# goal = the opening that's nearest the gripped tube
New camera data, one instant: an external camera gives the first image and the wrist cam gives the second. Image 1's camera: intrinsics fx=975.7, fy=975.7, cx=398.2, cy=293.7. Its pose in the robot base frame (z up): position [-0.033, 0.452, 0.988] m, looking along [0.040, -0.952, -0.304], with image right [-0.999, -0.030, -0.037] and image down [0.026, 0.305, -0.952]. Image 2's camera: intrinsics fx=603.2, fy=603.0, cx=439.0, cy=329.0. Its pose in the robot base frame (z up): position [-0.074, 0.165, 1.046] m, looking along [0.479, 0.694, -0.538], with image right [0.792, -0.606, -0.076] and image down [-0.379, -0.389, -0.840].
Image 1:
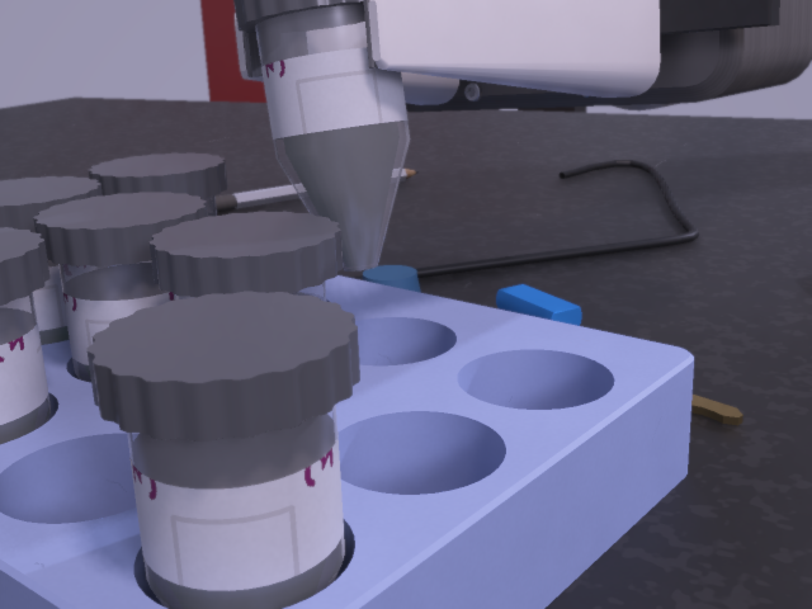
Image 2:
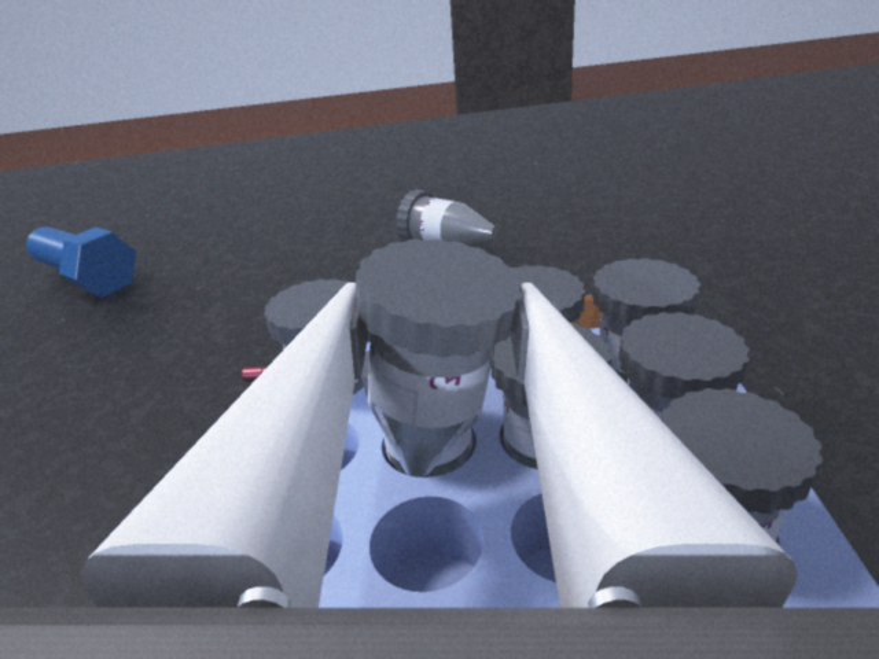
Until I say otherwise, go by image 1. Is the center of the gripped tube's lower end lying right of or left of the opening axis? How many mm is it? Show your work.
Lower end at (361, 268), opening at (387, 339)
Gap along the axis ≈ 18.2 mm
Pushed straight in, it lands at (365, 352)
Its miss has a component of 22.7 px left
Scale that way ≈ 4.72 px/mm
Offset = 22.7 / 4.72 = 4.8 mm
So: Left, 4.8 mm
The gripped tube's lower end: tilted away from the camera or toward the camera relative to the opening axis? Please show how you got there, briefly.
If it were straight, the gripped tube would be seen about 74° from end-on
It's seen about 83° from end-on
Its top leans 83 - 74 = 9° away from the camera, so its lower end points toward the camera
So: Toward
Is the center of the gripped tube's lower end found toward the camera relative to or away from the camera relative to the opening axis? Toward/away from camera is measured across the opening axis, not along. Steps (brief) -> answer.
Image 1: lower end at (361, 268), opening at (387, 339)
Image 2: lower end at (417, 467), opening at (426, 540)
Let g be the gap along the axis, d the offset away from image 1's camera, and s the offset to the right in image 1
s ≈ -4.8 mm
In image 1 it looks 14.7 mm out along the axis: 0.94 g + 0.35 d = 14.7
In image 2 it looks 17.8 mm out along the axis: 0.62 g - 0.65 d - 0.44 s = 17.8
Solving: g = 18.2 mm, d = -6.8 mm
So: Toward
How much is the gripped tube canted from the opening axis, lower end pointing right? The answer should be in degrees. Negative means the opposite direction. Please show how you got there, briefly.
Lower end at (361, 268)
50 mm back along its center line: (323, 16)
If it were straight, that would be at (348, 12)
The difference has a component of 25.9 px left
At about 5.23 px/mm, that's 25.9 / 5.23 = 5.0 mm
Its top leans asin(5.0 / 50) = 6° that way, so its lower end points right
So: 6
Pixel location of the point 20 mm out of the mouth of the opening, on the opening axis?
(383, 250)
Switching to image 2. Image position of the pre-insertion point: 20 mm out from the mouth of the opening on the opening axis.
(418, 486)
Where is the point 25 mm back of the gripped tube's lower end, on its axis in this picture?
(425, 395)
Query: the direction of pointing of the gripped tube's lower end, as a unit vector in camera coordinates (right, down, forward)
[-0.10, 0.81, 0.58]
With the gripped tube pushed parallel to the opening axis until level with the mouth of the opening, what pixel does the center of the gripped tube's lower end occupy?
(423, 515)
